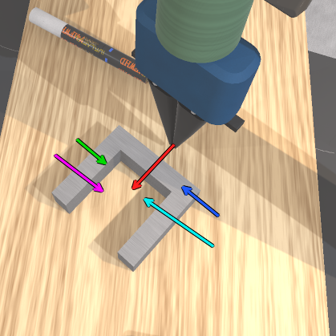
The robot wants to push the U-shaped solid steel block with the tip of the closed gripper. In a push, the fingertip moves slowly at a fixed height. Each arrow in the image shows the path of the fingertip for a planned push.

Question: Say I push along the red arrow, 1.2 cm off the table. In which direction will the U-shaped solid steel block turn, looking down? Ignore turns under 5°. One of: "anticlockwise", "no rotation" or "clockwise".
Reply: no rotation
